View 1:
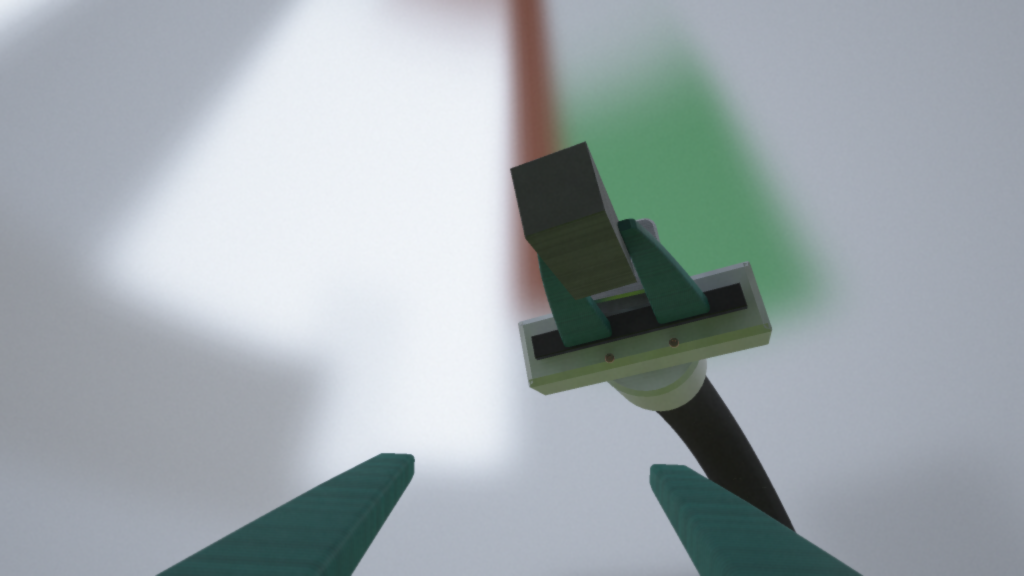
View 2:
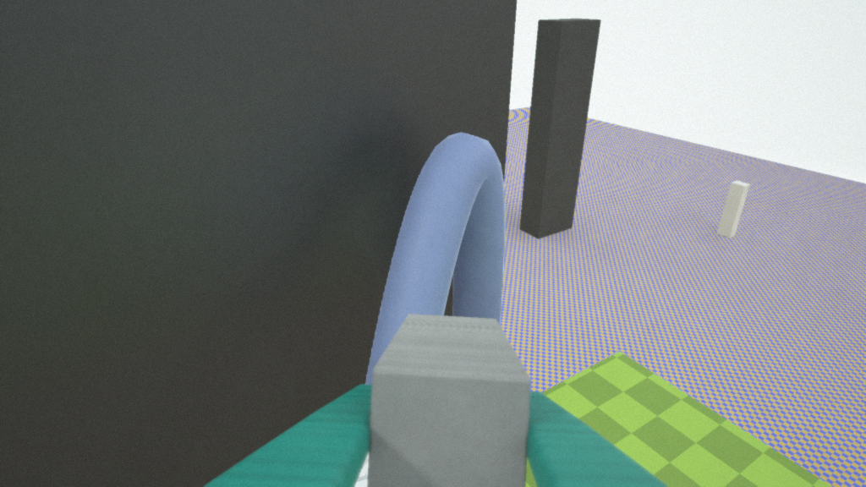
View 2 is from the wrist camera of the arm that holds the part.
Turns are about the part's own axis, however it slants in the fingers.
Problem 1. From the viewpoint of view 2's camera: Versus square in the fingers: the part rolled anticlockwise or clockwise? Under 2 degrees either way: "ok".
ok

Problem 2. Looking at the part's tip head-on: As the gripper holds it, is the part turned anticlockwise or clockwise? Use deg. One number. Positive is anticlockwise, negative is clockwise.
1

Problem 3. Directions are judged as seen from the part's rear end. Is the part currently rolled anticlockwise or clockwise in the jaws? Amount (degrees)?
Clockwise, 1 degree

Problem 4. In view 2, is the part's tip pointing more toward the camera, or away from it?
Away
